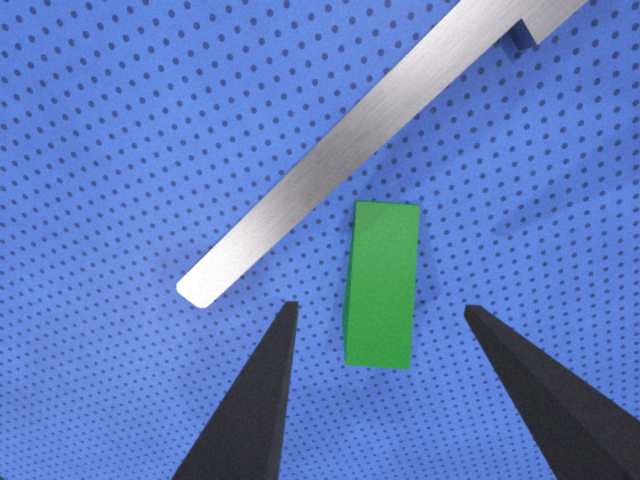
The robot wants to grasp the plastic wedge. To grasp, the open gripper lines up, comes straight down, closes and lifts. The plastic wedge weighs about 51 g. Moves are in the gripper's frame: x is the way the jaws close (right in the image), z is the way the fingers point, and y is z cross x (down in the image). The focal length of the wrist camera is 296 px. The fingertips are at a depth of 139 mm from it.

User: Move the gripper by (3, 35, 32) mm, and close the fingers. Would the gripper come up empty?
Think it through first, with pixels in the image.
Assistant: Open fingertips: (309, 323) and (436, 326)
Their height above the table: 8 mm
Way in: clear.
The fingers overlap it by 30 mm from their tips.
Width at the pads: 34 mm
Once gripped, the pads press on it head-on.
Weight: about 51 g
Center of mass: (377, 295), 27 mm horizontally from the middle of where it's gripped
The pads can hold that.
Answer: No.
